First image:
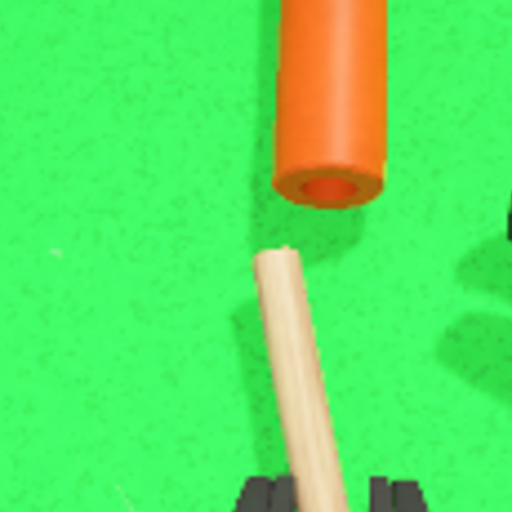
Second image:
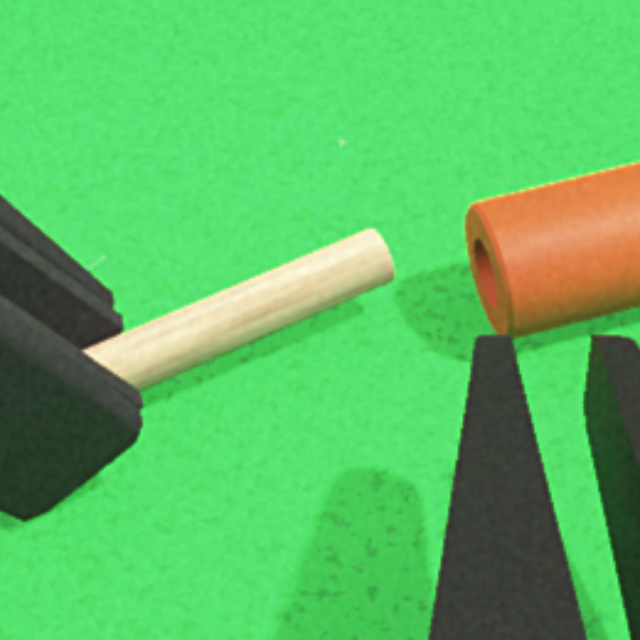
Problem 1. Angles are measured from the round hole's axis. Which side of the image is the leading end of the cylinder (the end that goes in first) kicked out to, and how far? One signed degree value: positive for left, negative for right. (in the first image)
12°

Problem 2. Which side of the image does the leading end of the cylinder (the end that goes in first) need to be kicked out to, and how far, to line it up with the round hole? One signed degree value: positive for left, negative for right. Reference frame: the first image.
-12°

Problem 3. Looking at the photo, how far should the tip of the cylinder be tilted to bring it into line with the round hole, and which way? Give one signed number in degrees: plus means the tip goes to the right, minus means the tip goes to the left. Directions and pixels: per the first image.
12°

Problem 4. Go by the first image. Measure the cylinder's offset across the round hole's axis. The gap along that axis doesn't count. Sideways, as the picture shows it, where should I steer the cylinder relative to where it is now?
Further right
